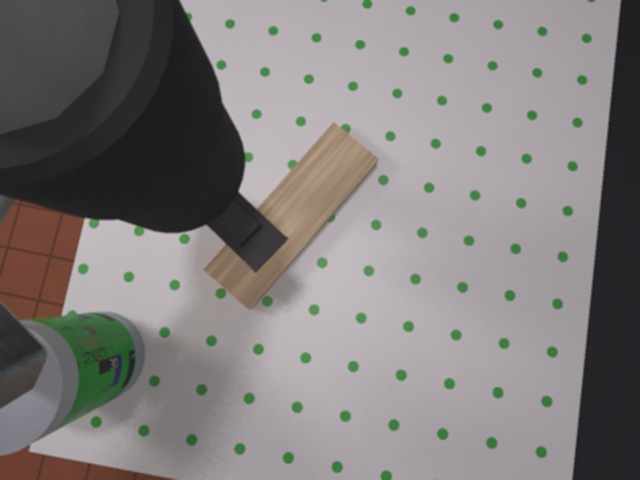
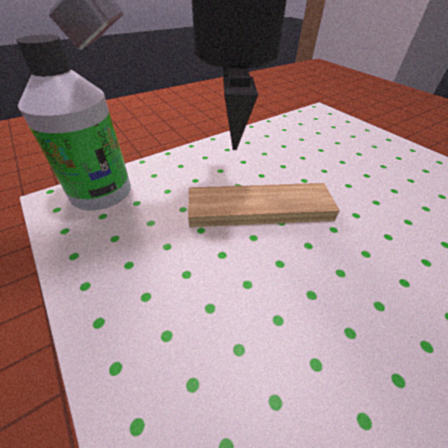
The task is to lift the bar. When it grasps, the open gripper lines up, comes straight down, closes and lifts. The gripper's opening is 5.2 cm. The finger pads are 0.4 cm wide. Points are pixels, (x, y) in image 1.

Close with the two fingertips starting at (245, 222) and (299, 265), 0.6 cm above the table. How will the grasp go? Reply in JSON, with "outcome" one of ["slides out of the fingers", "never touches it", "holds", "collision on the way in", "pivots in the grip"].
{"outcome": "holds"}
